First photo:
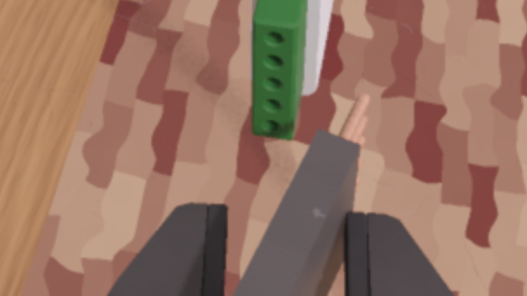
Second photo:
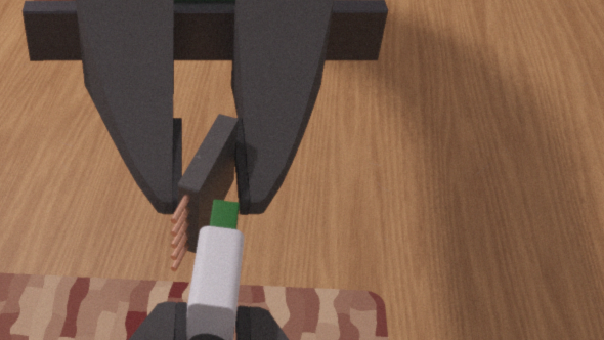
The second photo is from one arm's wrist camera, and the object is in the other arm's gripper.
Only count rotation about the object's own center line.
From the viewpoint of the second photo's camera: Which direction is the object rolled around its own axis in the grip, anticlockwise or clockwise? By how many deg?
0°
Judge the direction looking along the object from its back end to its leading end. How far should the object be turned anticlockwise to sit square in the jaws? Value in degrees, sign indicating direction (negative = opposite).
0
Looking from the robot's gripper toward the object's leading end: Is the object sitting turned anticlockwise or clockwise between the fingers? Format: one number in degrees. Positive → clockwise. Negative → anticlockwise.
0
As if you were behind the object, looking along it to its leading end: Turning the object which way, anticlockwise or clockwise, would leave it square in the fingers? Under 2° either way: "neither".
neither
